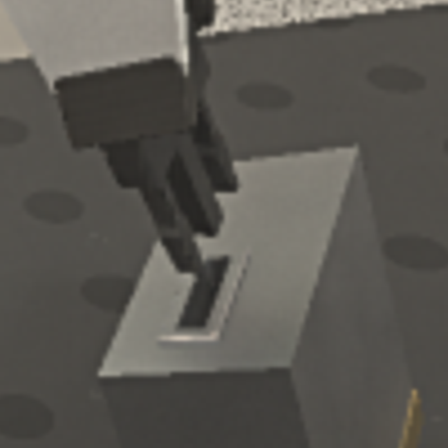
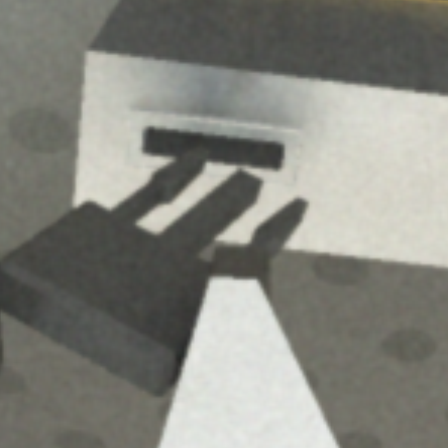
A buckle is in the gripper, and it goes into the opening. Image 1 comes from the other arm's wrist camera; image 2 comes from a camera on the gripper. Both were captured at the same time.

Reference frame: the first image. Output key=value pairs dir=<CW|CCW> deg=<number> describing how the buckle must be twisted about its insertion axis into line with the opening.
dir=CCW deg=12

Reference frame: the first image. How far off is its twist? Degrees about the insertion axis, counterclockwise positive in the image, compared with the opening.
-12

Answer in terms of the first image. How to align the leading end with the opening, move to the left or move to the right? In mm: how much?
left, 3.4 mm

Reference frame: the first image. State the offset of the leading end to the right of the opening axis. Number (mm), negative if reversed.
3.4

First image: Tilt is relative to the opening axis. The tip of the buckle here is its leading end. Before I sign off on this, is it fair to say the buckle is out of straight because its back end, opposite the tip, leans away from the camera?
No

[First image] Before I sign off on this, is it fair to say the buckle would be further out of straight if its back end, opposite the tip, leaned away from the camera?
No

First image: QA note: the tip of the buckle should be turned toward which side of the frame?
Left

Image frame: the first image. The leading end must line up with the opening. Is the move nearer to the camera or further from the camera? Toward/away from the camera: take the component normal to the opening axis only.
nearer

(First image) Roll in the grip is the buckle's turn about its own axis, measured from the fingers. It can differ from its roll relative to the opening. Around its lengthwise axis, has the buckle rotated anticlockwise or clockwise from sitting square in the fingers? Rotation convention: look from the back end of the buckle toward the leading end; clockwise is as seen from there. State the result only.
clockwise
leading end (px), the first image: (208, 227)
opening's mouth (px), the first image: (204, 292)
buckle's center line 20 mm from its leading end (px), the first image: (177, 156)
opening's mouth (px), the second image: (213, 148)
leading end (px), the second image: (249, 184)
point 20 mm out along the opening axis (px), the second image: (199, 201)
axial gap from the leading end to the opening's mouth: 9.0 mm
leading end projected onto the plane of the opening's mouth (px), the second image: (253, 161)
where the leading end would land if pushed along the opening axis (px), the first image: (220, 270)
